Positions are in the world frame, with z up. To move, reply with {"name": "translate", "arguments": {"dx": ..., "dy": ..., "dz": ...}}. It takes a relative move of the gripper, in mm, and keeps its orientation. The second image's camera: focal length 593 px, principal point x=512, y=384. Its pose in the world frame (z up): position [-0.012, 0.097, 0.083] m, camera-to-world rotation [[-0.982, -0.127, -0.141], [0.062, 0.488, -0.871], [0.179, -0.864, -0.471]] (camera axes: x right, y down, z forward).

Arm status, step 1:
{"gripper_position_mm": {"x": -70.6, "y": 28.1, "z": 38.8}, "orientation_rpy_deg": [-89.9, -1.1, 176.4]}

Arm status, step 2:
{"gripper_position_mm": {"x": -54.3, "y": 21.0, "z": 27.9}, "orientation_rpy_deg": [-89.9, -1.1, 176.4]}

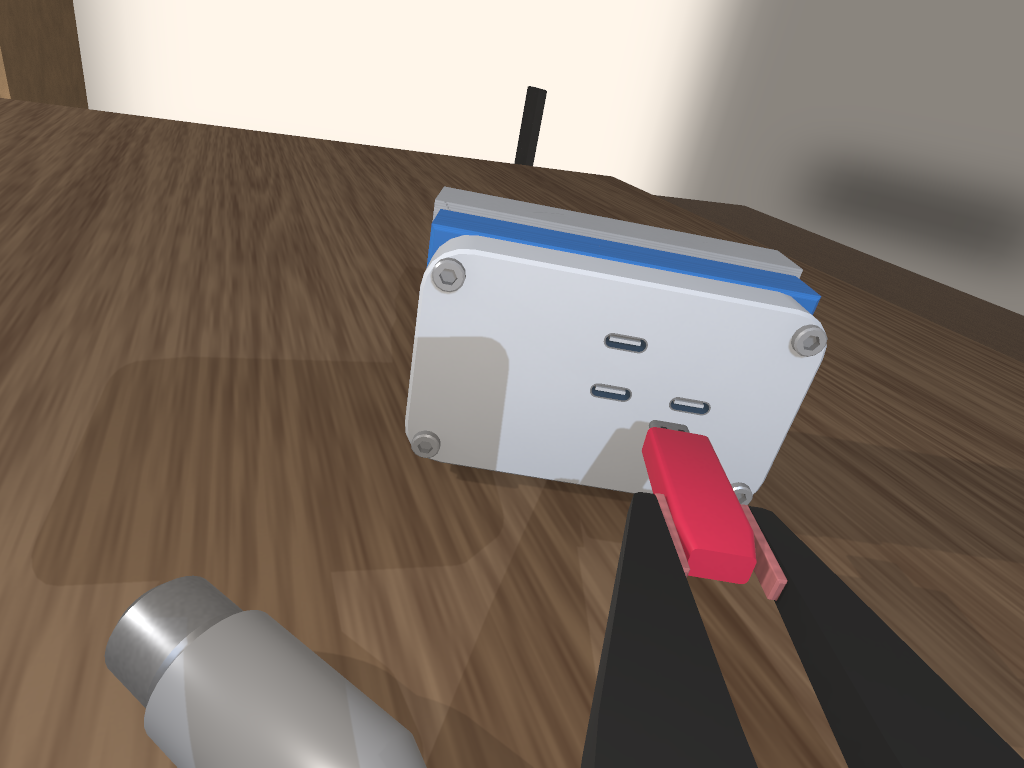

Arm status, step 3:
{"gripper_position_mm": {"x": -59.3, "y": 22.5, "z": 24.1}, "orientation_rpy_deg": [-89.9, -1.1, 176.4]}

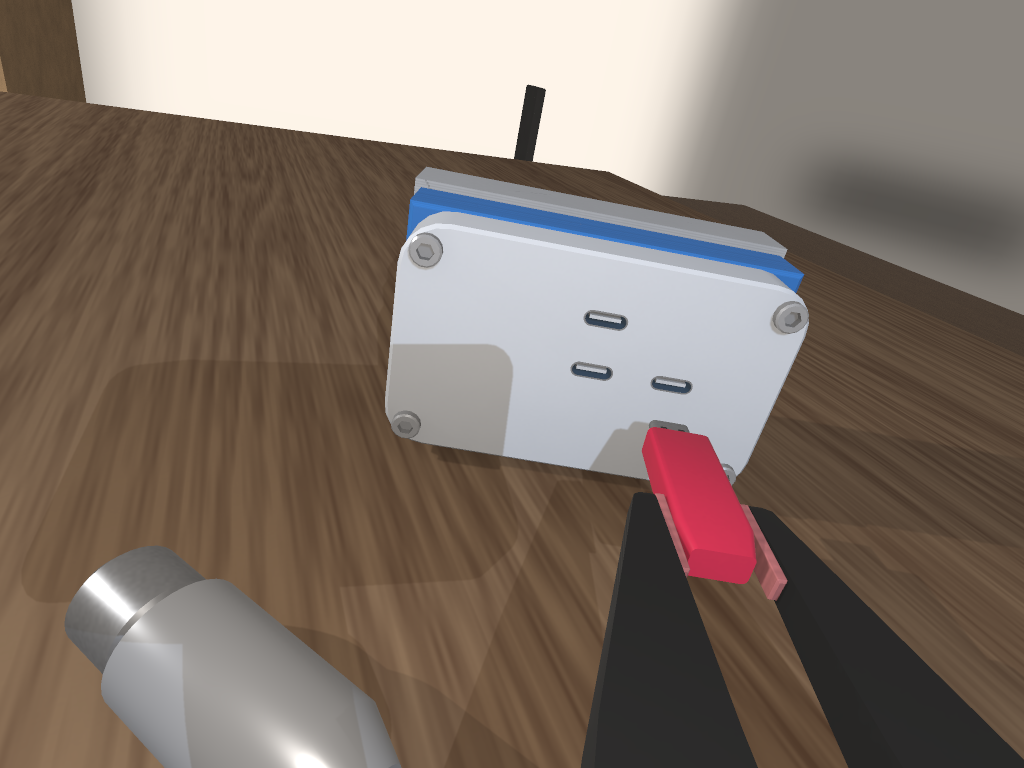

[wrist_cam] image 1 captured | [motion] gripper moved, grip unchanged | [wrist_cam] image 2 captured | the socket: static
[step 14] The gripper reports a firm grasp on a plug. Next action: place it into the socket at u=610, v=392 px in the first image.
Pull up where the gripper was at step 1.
{"x": -70.6, "y": 28.1, "z": 38.8}
